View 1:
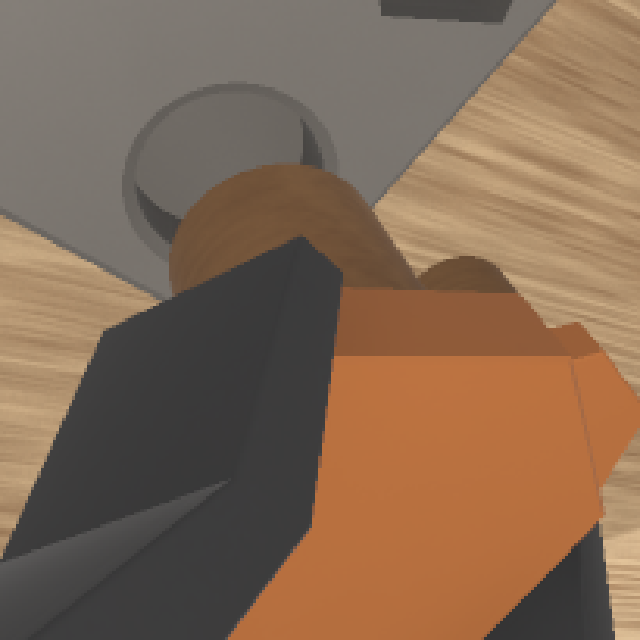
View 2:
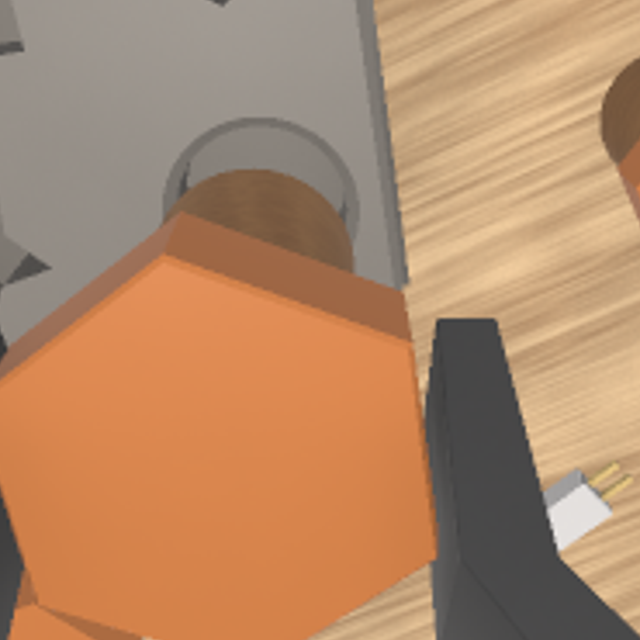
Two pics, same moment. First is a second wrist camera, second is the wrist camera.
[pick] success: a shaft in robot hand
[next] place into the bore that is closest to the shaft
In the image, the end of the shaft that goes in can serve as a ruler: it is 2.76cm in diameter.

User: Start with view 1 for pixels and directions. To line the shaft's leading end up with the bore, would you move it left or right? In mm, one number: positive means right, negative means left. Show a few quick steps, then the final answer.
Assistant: Tip at (275, 253), bore at (235, 185)
Gap along the axis ≈ 21.8 mm
Pushed straight in, it lands at (242, 183)
Its miss has a component of 7.6 px right
Scale that way ≈ 6.82 px/mm
Offset = 7.6 / 6.82 = 1.1 mm
So: -1.1

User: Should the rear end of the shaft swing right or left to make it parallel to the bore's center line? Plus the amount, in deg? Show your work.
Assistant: Tip at (275, 253)
50 mm back along its center line: (397, 518)
If it were straight, that would be at (397, 518)
The difference has a component of 0.0 px right
At about 11.2 px/mm, that's 0.0 / 11.2 = 0.0 mm
Its rear end leans asin(0.0 / 50) = 0° that way
So: 0°
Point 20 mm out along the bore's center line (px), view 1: (263, 249)
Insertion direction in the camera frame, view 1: [-0.39, -0.49, 0.78]
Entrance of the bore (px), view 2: (261, 213)
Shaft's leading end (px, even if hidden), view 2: (255, 258)
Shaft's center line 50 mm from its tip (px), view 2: (216, 469)
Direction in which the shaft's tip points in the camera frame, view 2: [0.00, -0.35, 0.94]
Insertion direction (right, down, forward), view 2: [0.00, -0.35, 0.94]
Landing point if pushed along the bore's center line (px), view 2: (264, 207)

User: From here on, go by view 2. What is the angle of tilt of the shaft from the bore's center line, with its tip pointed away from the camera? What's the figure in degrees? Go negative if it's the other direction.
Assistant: 0
